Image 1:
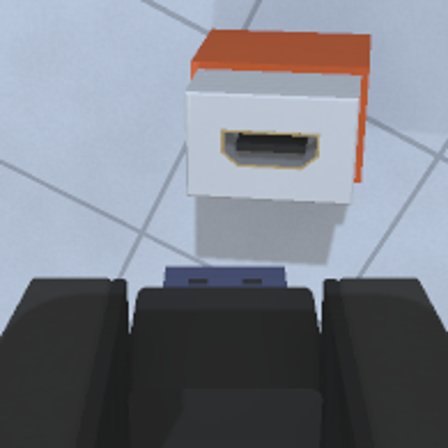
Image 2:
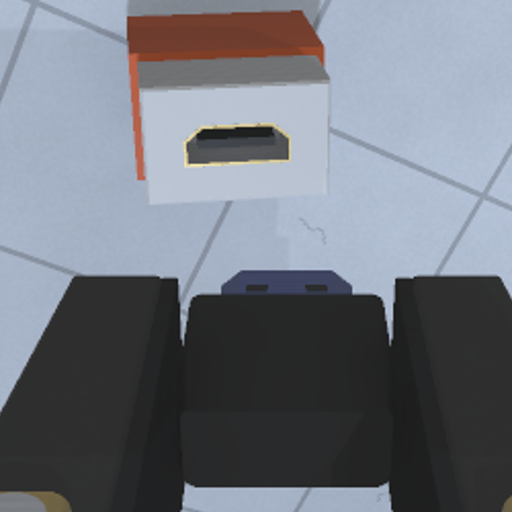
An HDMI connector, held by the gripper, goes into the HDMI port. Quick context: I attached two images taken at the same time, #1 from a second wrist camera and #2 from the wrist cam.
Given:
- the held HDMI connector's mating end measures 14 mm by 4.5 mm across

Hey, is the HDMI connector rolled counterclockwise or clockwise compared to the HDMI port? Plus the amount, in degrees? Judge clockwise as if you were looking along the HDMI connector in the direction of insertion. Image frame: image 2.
0°
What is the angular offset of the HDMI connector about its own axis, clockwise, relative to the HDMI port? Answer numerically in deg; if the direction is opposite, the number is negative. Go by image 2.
0
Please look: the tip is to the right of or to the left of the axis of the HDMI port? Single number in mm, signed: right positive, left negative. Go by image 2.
1
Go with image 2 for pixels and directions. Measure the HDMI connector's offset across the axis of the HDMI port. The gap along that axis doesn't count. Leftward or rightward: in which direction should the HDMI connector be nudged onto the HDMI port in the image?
Leftward
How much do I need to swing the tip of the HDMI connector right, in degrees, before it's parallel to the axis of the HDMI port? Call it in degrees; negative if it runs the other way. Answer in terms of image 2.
-8
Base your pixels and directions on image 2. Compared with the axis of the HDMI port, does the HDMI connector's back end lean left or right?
left
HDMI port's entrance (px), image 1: (269, 150)
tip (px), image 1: (225, 281)
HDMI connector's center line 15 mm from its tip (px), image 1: (225, 347)
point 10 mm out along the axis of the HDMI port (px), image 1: (263, 173)
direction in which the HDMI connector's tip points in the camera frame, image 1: [0.00, -0.49, 0.87]
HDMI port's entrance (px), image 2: (237, 144)
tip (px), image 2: (286, 287)
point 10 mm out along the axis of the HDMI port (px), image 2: (245, 170)
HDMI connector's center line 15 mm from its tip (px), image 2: (286, 361)
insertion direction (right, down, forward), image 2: [-0.14, -0.48, 0.87]
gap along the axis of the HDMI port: 45 mm
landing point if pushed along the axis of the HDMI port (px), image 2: (243, 143)
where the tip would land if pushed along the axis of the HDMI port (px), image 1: (264, 151)
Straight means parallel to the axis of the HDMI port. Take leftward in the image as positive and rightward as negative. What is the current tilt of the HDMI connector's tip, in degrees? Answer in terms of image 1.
8°
